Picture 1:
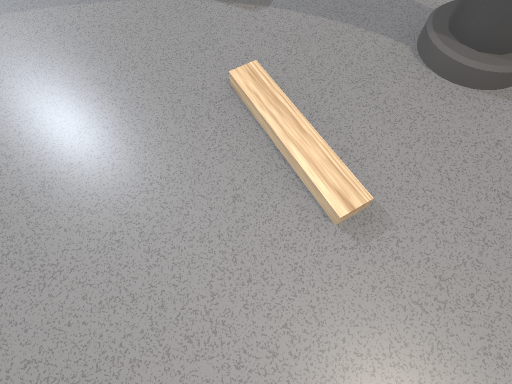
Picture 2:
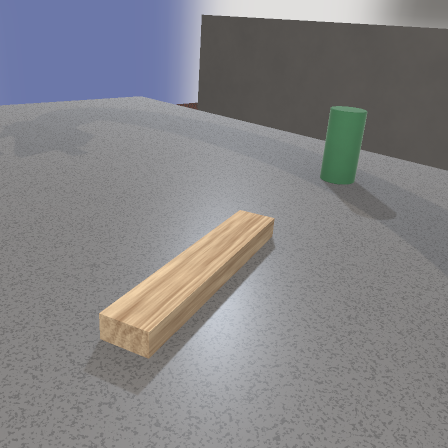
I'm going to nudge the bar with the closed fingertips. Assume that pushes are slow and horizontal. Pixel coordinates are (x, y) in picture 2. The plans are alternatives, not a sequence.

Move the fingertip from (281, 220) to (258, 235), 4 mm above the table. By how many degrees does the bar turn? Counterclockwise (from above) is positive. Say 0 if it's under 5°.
0

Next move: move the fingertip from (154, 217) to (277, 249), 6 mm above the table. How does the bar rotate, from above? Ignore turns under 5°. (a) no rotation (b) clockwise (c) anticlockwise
b

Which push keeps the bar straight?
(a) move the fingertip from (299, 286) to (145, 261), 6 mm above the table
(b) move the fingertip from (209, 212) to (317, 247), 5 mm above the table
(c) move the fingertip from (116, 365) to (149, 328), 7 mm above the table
(c)

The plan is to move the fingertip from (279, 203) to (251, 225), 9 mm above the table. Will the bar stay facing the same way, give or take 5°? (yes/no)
yes
